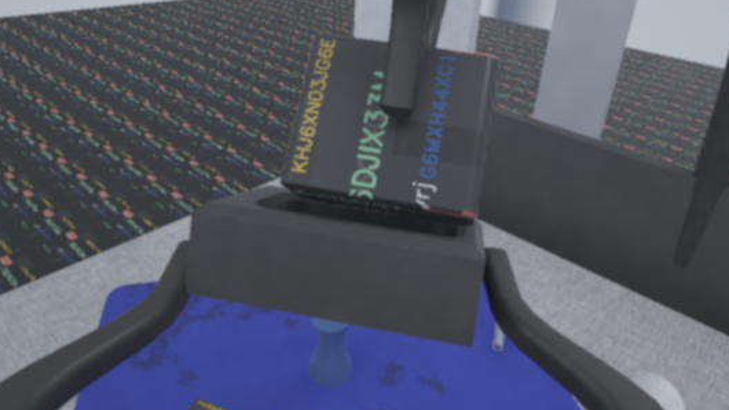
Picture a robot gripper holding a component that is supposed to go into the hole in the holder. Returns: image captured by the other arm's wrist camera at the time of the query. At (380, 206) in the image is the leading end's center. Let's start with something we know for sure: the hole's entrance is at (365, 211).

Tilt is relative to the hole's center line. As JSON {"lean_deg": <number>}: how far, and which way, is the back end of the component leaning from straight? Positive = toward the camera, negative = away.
{"lean_deg": -17}
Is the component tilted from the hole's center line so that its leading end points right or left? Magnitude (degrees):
3° left
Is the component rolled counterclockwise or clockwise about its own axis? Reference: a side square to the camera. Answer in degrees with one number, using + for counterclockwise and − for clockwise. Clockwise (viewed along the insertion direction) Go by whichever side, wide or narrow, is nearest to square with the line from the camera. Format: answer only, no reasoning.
-8
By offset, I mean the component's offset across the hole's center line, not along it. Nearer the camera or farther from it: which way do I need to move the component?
Farther from it.
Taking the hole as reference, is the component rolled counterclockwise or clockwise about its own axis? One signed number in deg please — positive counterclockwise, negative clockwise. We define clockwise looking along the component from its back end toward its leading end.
+1
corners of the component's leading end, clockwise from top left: (278, 183), (475, 216), (470, 227), (302, 199)
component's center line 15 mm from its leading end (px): (391, 145)
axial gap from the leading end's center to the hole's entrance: 4 mm
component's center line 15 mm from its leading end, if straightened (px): (388, 143)
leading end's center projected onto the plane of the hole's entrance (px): (378, 221)
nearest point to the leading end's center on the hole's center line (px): (366, 198)
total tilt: 17°
